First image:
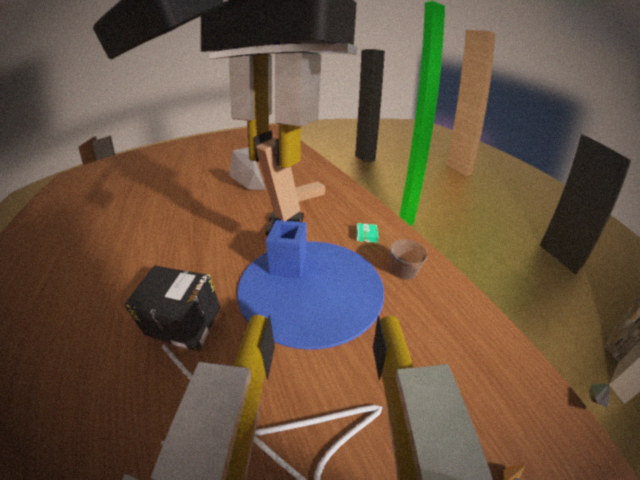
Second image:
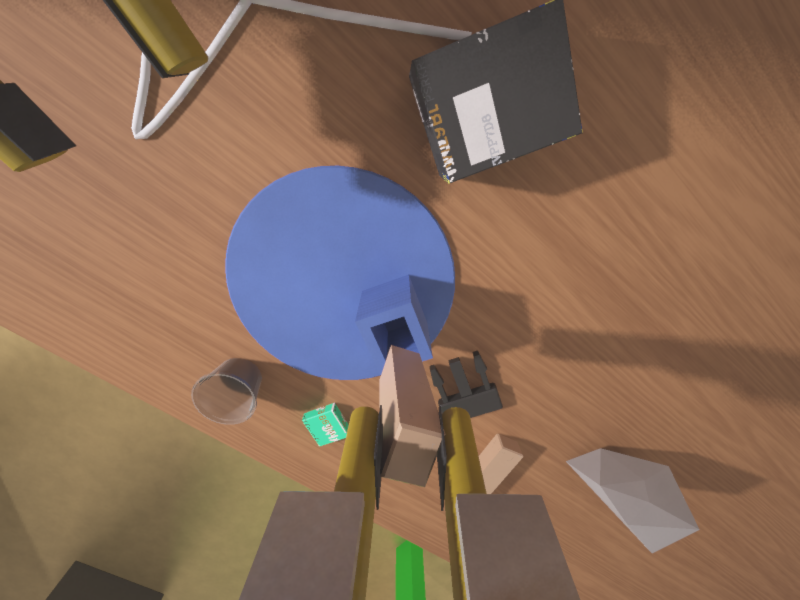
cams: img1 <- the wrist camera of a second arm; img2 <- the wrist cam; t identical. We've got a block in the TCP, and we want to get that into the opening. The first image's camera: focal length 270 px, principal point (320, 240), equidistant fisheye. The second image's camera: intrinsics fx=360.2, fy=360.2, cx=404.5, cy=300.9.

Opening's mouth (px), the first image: (286, 231)
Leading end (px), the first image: (287, 213)
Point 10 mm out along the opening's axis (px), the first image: (286, 221)
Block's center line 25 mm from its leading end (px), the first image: (281, 190)
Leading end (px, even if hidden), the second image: (399, 366)
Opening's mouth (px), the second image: (395, 340)
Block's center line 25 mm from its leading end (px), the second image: (402, 389)
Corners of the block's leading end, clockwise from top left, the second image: (392, 346), (416, 353), (405, 384), (381, 378)
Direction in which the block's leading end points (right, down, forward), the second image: [-0.07, -0.21, 0.97]
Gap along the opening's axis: 14.8 mm
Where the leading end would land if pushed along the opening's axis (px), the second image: (399, 349)
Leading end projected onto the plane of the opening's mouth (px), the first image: (288, 227)
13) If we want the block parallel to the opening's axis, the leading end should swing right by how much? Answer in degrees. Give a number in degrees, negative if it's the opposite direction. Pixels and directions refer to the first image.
-9
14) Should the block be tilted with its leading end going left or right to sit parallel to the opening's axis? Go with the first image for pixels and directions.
Left
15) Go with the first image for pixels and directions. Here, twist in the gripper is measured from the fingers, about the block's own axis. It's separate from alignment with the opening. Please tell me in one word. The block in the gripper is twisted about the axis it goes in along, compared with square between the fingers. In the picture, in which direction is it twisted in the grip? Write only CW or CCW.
CW
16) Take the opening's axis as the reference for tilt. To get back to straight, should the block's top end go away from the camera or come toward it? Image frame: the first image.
Away
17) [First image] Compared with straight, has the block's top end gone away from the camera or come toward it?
Toward
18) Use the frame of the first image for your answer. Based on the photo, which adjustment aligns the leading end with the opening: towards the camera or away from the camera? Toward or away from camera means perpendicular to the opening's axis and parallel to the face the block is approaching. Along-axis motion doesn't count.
Towards
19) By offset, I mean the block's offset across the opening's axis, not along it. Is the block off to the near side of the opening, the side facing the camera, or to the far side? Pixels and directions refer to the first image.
far
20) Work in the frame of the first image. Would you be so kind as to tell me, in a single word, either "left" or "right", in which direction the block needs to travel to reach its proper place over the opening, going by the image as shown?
left
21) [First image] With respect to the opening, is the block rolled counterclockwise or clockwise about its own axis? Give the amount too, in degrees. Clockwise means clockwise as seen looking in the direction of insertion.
39 degrees clockwise
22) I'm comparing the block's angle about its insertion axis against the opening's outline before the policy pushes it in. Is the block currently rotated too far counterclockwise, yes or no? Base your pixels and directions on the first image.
No.
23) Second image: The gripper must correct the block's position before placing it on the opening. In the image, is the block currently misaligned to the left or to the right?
To the right
